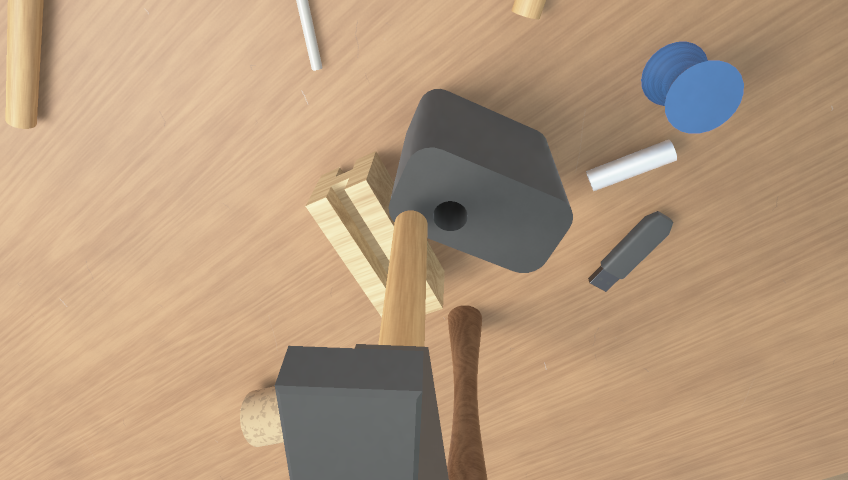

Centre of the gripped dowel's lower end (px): (411, 225)
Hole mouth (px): (450, 216)
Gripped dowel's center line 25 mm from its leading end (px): (408, 262)
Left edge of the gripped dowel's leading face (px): (394, 223)
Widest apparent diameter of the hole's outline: 35 px
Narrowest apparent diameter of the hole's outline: 30 px
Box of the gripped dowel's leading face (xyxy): [394, 210, 427, 239]
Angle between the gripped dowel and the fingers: 0 degrees
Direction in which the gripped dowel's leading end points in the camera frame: [0.02, -0.52, 0.85]
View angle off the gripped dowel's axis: 30 degrees
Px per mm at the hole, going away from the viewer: 2.3
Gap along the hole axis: 8.3 mm
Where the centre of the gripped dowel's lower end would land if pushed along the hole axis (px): (412, 213)
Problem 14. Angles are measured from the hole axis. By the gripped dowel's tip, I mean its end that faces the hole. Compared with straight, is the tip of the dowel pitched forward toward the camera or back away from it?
The tip is pitched back away from the camera.
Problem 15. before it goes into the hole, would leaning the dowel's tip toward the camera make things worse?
no
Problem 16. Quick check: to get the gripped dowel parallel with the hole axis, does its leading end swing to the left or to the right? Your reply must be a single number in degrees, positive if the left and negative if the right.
-2
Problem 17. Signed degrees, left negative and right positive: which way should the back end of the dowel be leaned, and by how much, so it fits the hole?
-2°
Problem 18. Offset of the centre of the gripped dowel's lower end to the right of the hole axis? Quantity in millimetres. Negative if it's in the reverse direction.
-14.4
